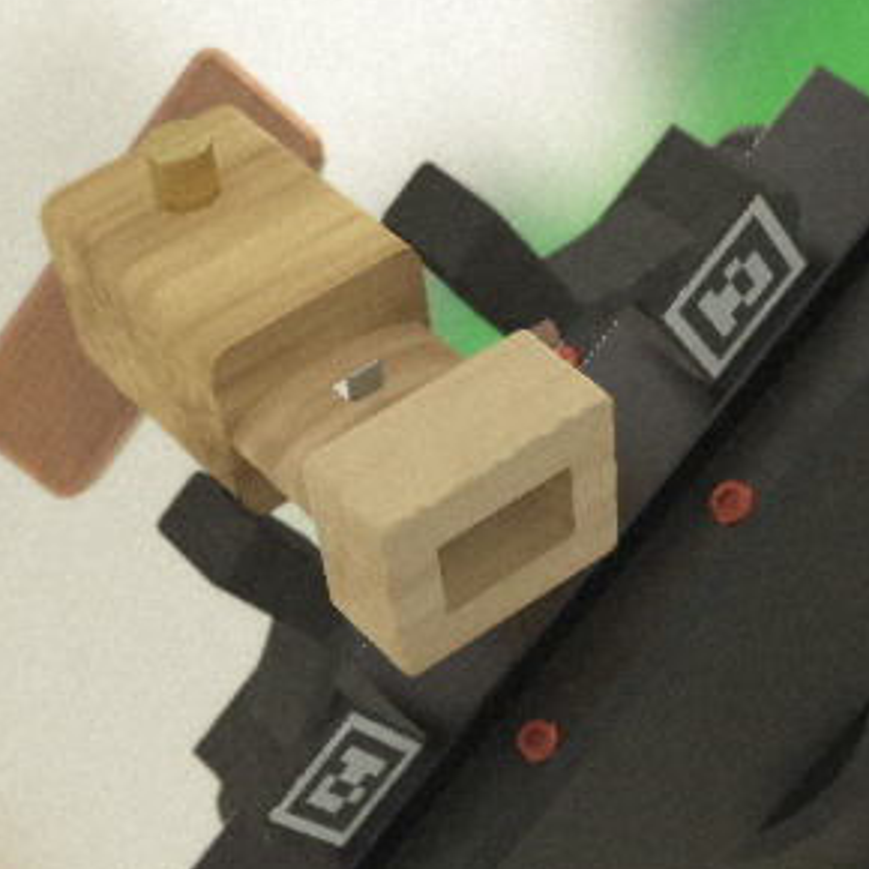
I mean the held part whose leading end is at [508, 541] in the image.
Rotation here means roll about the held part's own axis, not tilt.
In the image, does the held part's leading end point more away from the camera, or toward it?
toward

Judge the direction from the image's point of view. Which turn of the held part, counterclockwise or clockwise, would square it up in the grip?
counterclockwise

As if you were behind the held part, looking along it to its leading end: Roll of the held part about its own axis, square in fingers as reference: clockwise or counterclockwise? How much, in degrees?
counterclockwise, 31.3°
